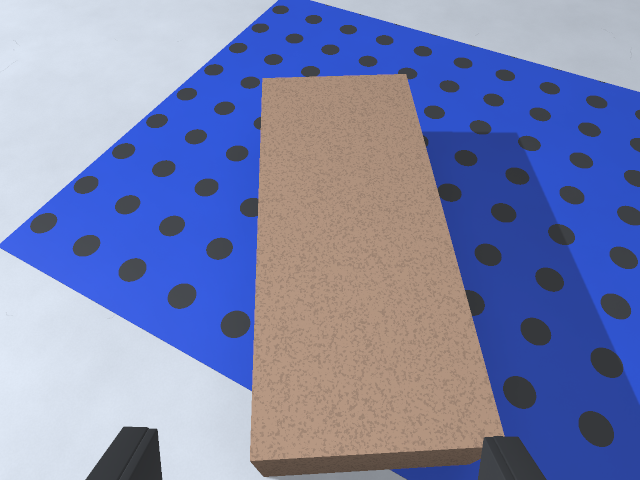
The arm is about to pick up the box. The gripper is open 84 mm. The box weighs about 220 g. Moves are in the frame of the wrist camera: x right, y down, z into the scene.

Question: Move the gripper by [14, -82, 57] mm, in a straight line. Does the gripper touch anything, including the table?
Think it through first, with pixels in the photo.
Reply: Path of the gripper's tip: [319, 458] to [354, 176]
Height above the table: 84 mm to 84 mm
Nothing is in the way.
Answer: No
